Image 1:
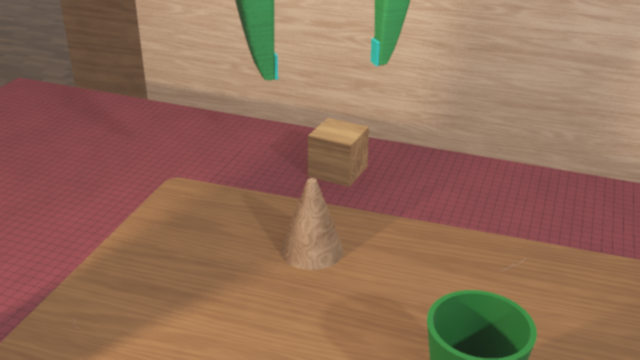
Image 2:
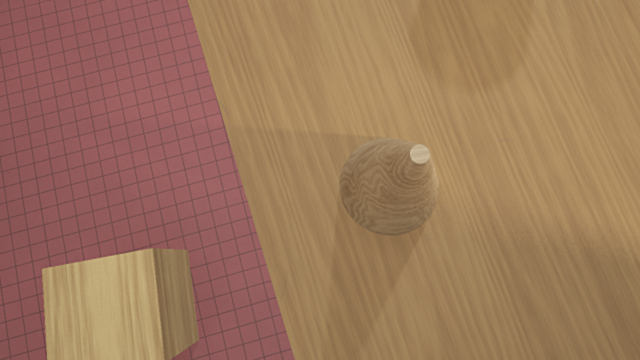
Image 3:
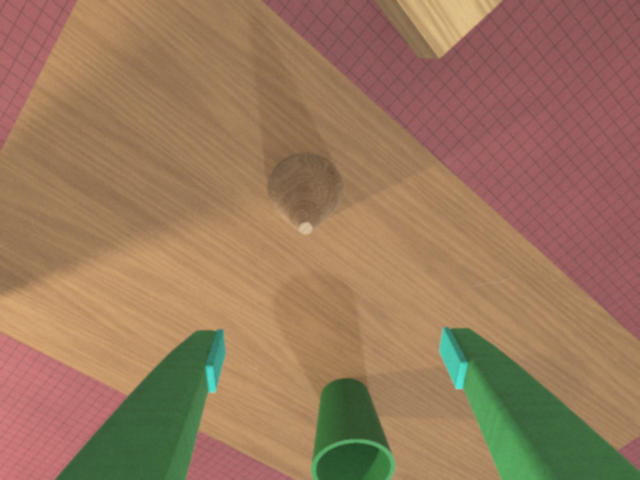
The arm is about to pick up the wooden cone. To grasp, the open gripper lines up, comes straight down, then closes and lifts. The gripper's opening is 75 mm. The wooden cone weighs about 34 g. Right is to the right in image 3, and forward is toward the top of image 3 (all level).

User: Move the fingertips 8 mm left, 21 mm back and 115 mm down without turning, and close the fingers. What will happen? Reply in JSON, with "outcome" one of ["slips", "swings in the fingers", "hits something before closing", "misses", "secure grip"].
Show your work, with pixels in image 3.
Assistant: Open fingertips: (247, 249) and (367, 249)
Their height above the table: 45 mm
Way in: clear.
Between the pads: nothing. They close 8 mm to the side of it.
Answer: {"outcome": "misses"}

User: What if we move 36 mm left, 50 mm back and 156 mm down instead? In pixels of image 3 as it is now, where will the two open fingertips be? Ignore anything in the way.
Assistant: (219, 260) and (320, 260)

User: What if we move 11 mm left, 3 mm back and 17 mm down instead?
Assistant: (205, 318) and (399, 317)
